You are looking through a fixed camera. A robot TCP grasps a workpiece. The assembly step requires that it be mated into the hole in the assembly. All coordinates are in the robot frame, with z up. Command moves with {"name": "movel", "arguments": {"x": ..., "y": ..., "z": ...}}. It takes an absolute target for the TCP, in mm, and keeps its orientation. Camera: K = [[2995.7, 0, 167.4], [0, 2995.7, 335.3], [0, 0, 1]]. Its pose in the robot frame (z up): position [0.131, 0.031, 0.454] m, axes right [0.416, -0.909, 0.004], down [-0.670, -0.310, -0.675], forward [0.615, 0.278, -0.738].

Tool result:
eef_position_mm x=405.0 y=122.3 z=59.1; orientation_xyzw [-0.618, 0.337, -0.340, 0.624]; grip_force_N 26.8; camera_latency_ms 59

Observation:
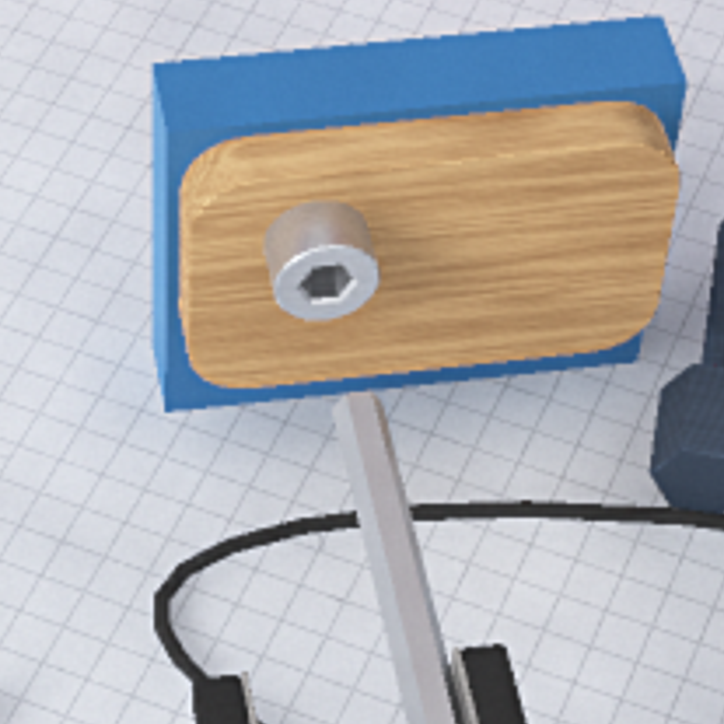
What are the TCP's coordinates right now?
x=405.0 y=122.3 z=59.1
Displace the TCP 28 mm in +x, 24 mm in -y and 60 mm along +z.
{"name": "movel", "arguments": {"x": 433.0, "y": 98.3, "z": 119.1}}
